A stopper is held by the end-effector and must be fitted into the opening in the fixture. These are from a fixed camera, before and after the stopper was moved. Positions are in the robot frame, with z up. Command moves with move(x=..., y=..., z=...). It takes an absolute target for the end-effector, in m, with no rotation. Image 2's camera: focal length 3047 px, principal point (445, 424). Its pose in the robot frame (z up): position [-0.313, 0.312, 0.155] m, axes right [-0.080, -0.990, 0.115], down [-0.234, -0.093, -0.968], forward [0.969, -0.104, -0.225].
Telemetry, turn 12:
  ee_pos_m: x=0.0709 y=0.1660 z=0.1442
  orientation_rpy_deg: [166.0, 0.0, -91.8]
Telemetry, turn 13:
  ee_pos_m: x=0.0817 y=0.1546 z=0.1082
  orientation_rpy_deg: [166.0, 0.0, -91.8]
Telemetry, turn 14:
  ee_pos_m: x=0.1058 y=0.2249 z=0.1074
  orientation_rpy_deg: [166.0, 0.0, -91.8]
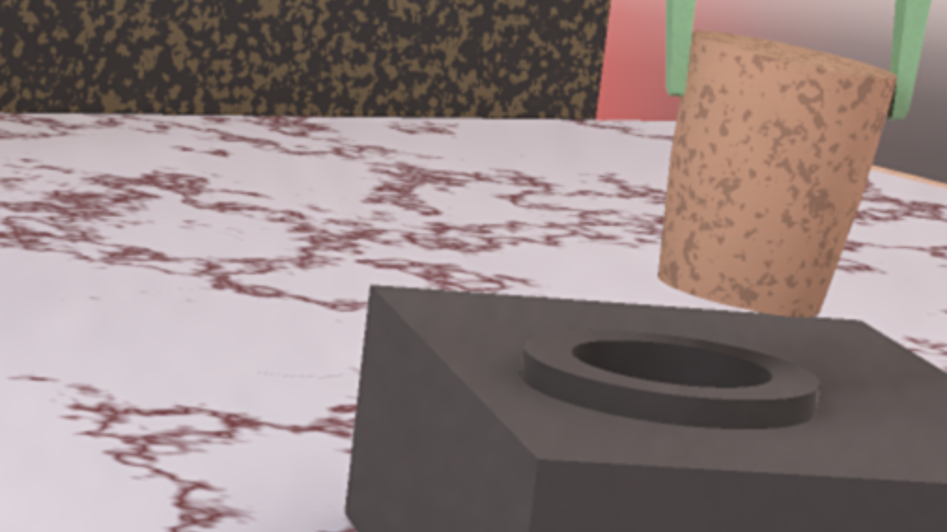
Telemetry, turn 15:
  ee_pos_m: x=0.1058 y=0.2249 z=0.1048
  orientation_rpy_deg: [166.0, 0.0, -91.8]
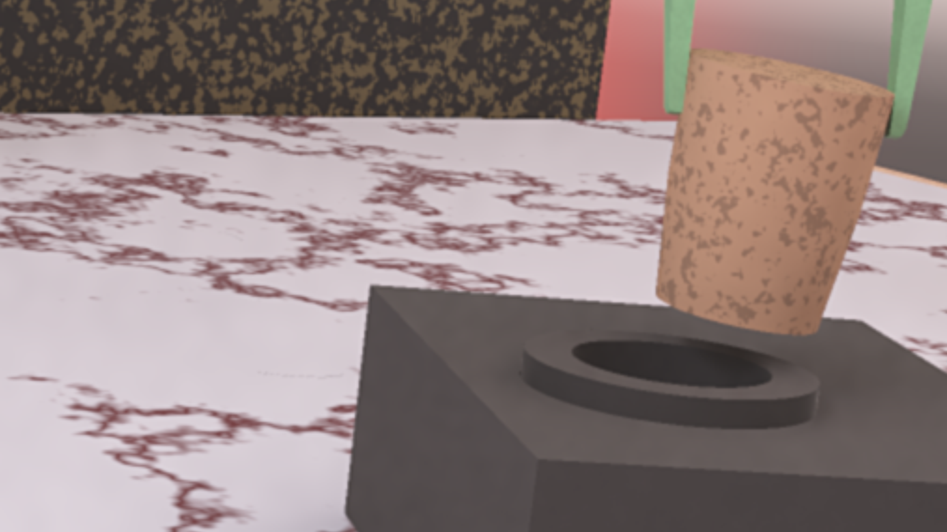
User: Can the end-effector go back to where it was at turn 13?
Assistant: move(x=0.0817, y=0.1546, z=0.1082)
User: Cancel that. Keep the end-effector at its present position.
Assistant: move(x=0.1058, y=0.2249, z=0.1048)
